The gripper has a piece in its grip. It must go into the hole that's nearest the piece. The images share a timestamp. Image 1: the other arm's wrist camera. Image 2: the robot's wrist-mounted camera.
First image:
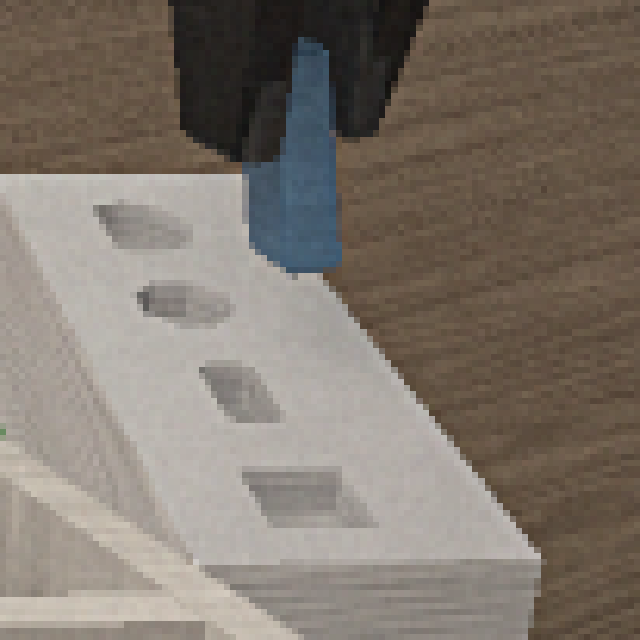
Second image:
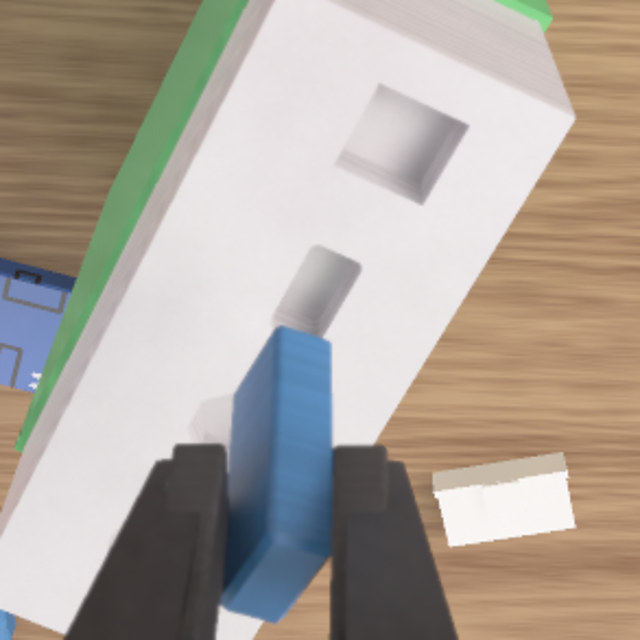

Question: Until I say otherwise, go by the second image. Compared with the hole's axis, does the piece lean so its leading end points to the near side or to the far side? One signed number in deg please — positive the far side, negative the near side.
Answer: -13.3

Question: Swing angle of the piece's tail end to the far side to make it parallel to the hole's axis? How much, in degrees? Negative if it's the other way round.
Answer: -13.3

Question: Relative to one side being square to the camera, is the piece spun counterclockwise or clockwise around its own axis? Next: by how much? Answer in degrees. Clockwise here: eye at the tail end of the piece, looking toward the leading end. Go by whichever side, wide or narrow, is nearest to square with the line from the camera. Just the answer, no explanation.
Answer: clockwise, 22.2°

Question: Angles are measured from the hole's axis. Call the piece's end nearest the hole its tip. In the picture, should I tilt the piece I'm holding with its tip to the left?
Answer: No

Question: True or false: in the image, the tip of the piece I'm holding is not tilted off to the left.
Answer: False

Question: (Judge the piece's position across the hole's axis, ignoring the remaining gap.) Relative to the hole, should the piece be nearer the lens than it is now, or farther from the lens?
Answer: Farther

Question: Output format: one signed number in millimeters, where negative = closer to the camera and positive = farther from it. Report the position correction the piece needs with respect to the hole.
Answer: 2.4

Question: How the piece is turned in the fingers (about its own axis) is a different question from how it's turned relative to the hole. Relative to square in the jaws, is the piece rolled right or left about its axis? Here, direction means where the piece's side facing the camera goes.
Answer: right

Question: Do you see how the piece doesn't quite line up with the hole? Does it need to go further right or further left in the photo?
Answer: It needs to go further right.
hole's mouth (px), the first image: [240, 392]
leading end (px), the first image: [294, 260]
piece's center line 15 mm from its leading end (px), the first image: [286, 142]
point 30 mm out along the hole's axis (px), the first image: [270, 177]
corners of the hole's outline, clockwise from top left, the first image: [195, 365], [251, 364], [288, 421], [229, 421]
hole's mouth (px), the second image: [315, 296]
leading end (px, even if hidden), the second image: [282, 365]
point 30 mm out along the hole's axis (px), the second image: [307, 446]
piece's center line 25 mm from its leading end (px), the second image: [275, 558]
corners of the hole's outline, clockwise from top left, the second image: [313, 241], [365, 265], [316, 348], [266, 326]
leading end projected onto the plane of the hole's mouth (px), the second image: [289, 278]
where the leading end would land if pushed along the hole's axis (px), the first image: [275, 395]

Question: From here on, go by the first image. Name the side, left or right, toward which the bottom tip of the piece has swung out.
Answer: right

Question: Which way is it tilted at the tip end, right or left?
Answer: right
